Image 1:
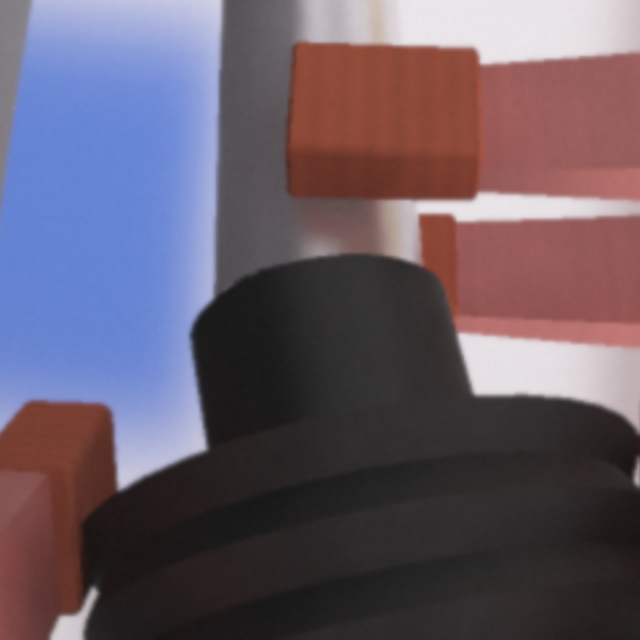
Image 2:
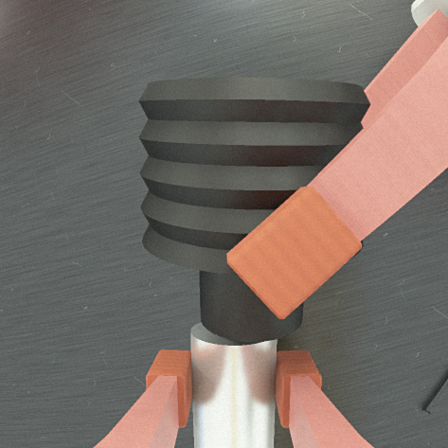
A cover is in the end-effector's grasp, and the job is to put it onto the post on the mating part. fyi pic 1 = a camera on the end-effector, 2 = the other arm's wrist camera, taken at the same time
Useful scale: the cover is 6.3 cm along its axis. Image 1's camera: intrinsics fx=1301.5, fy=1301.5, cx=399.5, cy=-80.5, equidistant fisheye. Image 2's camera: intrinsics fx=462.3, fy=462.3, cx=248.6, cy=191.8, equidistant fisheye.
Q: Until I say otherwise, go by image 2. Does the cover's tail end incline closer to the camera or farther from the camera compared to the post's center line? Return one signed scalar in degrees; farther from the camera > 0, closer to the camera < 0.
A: -9

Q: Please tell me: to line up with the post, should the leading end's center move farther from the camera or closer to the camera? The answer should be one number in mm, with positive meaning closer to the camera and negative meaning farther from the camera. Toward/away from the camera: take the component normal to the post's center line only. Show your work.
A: Image 2: leading end at (251, 318), post at (233, 330)
Image 1: leading end at (318, 321), post at (320, 313)
Let g be the gap along the axis, d the offset away from image 2's camera, and s the offset to the right in image 2
s ≈ 4.9 mm
In image 2 it looks 3.5 mm out along the axis: 0.95 g + 0.33 d - 0.01 s = 3.5
In image 1 it looks -0.2 mm across the axis (right is positive): -1.0 d + 0.03 s = -0.2
Solving: g = 3.6 mm, d = 0.3 mm
So: 0.3
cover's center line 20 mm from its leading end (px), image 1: (354, 487)
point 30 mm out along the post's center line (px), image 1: (330, 562)
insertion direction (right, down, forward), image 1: [-0.07, -0.70, 0.71]
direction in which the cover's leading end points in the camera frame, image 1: [-0.21, -0.69, 0.69]
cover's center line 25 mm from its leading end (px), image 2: (252, 232)
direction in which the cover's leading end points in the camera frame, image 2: [-0.01, 0.98, 0.18]
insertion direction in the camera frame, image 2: [-0.01, 1.00, 0.03]
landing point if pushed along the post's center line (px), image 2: (251, 330)
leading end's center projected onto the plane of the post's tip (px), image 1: (317, 292)
